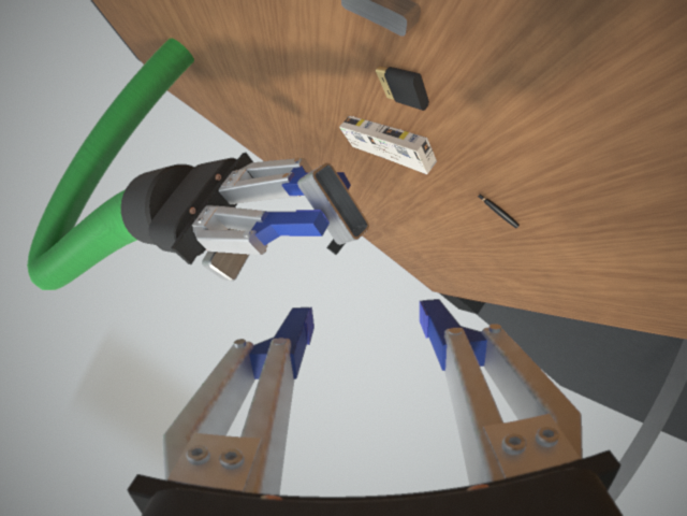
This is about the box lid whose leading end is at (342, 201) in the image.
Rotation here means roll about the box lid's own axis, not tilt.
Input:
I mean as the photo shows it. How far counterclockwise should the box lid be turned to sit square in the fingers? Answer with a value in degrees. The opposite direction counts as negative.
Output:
17

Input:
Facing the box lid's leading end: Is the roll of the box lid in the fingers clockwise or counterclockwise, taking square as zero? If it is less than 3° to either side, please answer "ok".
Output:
Clockwise

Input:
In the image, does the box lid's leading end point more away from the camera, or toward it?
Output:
Toward

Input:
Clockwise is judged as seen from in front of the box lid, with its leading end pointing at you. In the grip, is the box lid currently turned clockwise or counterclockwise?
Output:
Clockwise
